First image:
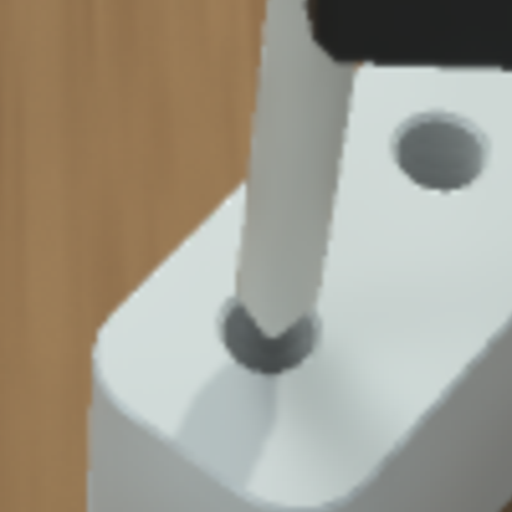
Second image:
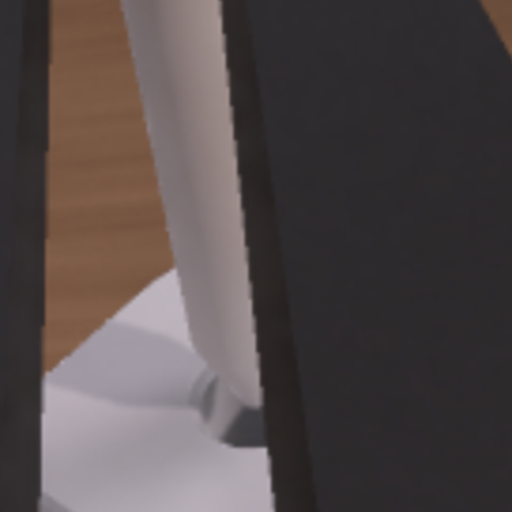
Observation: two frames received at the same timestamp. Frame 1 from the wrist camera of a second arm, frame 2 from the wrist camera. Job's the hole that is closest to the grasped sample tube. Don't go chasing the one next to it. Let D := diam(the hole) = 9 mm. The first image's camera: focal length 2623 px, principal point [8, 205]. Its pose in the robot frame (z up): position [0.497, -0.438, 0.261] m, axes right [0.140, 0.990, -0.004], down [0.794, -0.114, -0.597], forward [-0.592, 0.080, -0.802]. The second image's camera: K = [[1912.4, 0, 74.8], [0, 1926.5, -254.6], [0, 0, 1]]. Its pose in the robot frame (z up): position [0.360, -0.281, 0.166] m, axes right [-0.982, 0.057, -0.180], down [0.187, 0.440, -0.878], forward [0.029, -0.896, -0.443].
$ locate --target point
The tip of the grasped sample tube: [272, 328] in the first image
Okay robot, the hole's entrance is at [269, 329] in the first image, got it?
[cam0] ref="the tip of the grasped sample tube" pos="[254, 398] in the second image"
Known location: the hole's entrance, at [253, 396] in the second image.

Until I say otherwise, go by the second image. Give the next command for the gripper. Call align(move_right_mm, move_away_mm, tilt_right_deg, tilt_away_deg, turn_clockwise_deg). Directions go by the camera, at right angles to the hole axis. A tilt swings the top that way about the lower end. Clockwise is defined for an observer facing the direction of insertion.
align(0.0, 0.3, 0, 0, 0)
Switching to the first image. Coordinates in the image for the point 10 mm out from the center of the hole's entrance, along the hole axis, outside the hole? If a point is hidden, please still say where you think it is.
[277, 270]
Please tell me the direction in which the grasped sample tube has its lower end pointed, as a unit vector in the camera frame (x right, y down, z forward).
[0.00, 0.60, 0.80]
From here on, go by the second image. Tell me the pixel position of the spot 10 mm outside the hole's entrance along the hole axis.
[236, 302]
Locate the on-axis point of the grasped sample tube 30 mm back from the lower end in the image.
[197, 95]
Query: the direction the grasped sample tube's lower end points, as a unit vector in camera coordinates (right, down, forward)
[0.18, 0.88, 0.44]
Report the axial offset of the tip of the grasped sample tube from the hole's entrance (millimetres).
0.1 mm
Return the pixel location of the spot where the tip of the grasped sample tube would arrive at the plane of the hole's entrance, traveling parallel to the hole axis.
[254, 399]
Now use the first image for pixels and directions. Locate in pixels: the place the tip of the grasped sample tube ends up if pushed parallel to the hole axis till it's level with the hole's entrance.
[272, 329]
